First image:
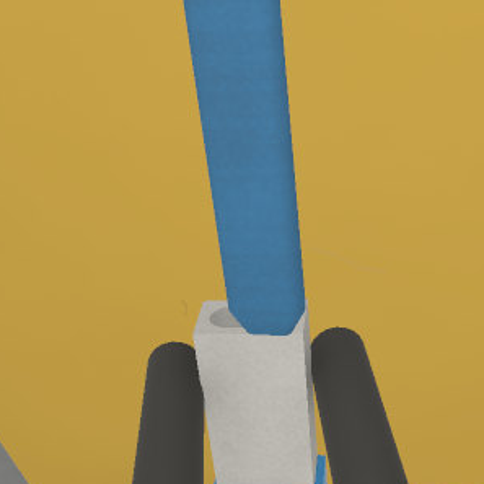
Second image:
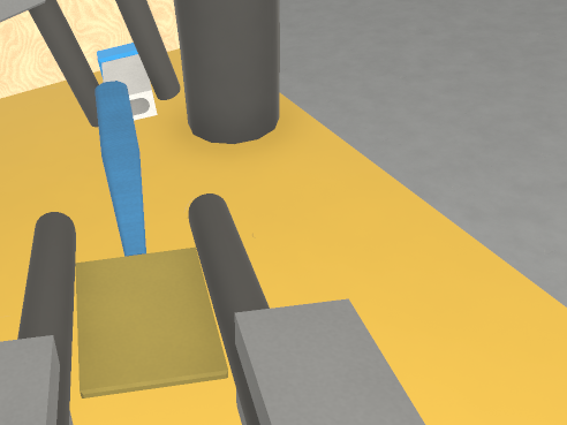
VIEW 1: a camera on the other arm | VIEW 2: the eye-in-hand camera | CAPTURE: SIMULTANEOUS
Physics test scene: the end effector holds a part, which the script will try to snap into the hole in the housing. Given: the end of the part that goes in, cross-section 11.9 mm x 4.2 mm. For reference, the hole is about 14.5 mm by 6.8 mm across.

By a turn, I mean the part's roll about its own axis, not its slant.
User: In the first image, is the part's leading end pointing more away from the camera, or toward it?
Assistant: away

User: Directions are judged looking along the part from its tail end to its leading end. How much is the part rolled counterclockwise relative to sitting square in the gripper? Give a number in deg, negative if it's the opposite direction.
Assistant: 0.0
